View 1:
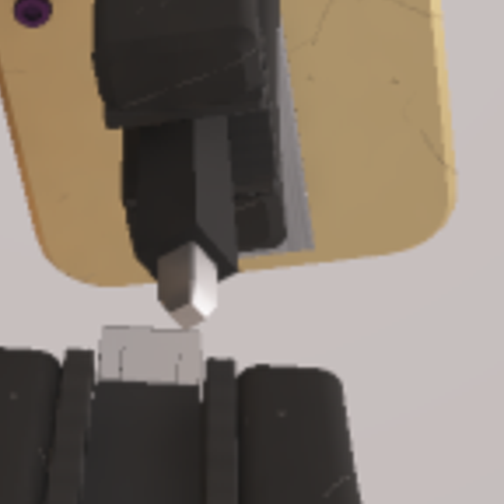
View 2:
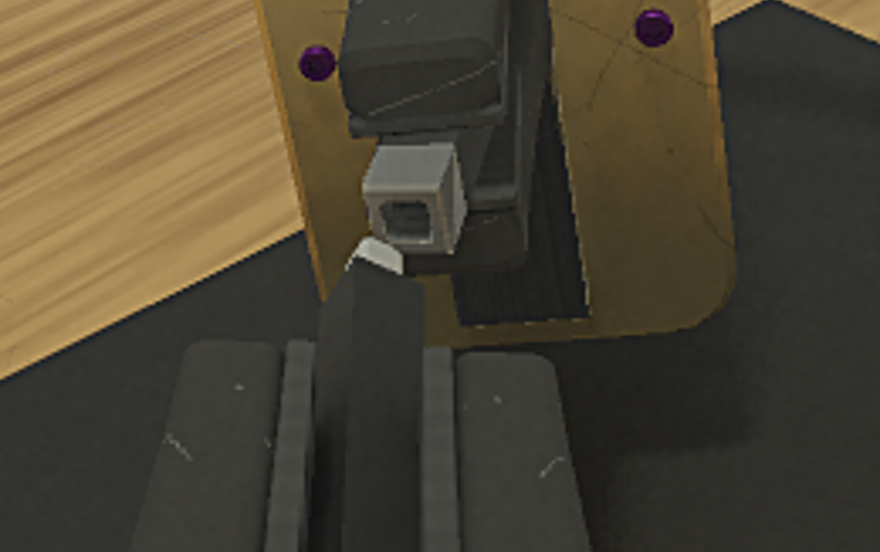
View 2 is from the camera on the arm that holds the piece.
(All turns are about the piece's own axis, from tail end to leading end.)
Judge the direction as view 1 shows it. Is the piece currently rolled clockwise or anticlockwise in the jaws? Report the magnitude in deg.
26 degrees anticlockwise
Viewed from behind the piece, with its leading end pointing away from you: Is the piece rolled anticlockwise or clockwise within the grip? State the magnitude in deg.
26 degrees clockwise
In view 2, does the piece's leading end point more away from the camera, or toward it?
away
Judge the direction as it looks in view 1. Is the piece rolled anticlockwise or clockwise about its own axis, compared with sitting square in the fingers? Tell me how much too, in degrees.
26 degrees anticlockwise
